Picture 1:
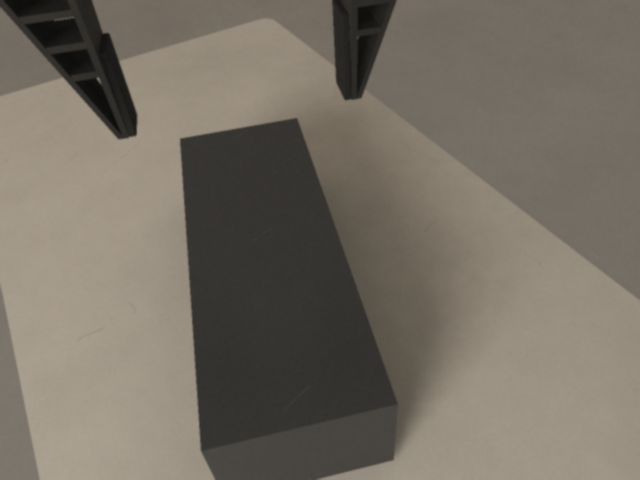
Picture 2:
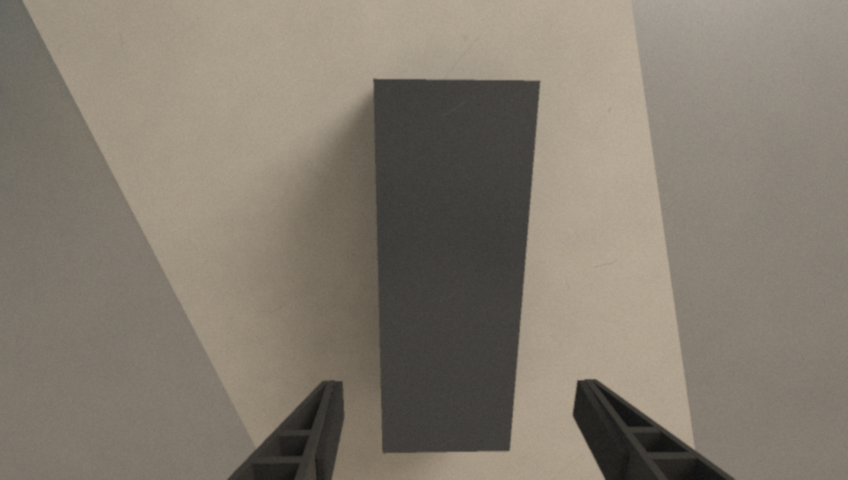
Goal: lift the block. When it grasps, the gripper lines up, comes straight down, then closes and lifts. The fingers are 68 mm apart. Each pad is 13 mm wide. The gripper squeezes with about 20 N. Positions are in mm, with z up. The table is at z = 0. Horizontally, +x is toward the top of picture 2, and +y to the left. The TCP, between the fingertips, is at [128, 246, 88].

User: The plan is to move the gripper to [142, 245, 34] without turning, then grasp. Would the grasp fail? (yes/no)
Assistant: no

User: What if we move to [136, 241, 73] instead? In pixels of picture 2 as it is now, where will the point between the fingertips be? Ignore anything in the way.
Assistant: [472, 348]

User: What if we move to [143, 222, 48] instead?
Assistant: [514, 293]

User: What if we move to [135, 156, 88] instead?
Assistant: [765, 372]

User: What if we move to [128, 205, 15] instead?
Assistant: [533, 293]
